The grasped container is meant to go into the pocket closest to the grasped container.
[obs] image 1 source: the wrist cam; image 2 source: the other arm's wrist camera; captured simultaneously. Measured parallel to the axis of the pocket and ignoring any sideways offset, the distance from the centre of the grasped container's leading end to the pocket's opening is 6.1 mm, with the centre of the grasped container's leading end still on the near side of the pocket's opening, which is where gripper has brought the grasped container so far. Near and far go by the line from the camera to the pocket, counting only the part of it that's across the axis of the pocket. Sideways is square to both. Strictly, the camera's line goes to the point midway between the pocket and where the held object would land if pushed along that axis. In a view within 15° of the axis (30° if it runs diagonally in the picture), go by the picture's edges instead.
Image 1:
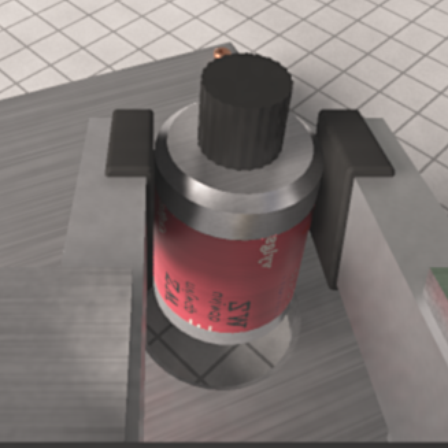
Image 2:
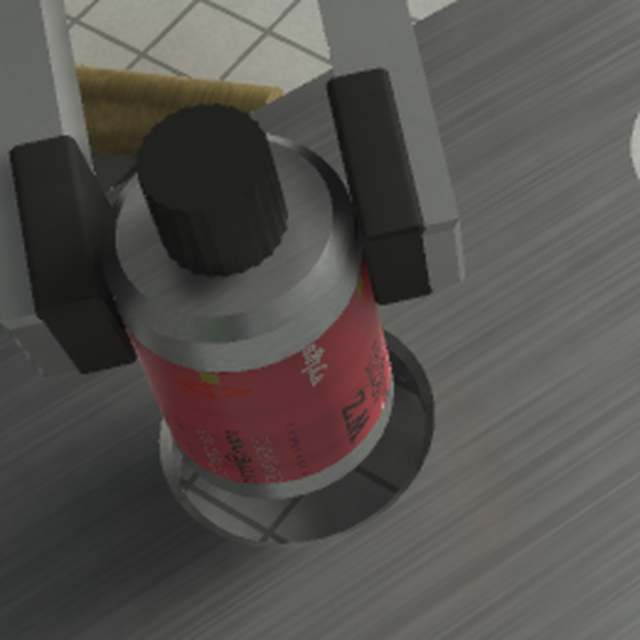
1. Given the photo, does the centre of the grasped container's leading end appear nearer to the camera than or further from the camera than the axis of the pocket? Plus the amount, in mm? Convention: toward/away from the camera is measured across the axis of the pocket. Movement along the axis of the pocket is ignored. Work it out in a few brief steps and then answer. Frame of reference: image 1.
Image 1: bottom at [222, 288], pocket at [216, 308]
Image 2: bottom at [284, 405], pocket at [297, 424]
Let g be the gap along the axis, d the offset away from image 1's camera, and s the offset to the right in image 1
s ≈ 0.6 mm
In image 1 it looks 3.9 mm out along the axis: 0.51 g + 0.86 d = 3.9
In image 2 it looks 2.6 mm out along the axis: 0.54 g - 0.81 d + 0.22 s = 2.6
Solving: g = 6.0 mm, d = 1.0 mm
So: 1.0 mm further

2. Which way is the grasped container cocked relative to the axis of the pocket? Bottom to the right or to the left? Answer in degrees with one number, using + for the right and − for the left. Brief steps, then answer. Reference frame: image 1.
Bottom at [222, 288]
50 mm back along its center line: [246, 85]
If it were straight, that would be at [247, 95]
The difference has a component of 2.1 px to the left
At about 7.07 px/mm, that's 2.1 / 7.07 = 0.3 mm
Its upper end leans asin(0.3 / 50) = 0° that way
So: 0

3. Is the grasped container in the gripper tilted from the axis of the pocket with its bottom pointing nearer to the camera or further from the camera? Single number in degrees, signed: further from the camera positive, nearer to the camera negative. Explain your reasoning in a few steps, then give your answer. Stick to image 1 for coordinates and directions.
Bottom at [222, 288]
50 mm back along its center line: [246, 85]
If it were straight, that would be at [247, 95]
The difference has a component of 10.9 px further from the camera
At about 4.59 px/mm, that's 10.9 / 4.59 = 2.4 mm
Its upper end leans asin(2.4 / 50) = 3° that way, so its bottom points nearer to the camera
So: -3

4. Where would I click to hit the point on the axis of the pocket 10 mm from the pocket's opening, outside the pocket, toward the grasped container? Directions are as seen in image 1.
[220, 281]

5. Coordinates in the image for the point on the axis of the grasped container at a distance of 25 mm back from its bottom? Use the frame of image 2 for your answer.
[248, 295]

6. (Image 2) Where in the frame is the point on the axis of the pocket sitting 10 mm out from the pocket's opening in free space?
[284, 380]

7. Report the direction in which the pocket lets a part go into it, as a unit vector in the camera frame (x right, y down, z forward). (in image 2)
[0.02, 0.61, 0.79]

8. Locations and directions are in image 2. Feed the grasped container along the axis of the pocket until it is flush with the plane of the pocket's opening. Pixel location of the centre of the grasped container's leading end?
[292, 432]

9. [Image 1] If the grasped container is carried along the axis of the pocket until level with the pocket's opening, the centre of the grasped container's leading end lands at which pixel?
[220, 305]
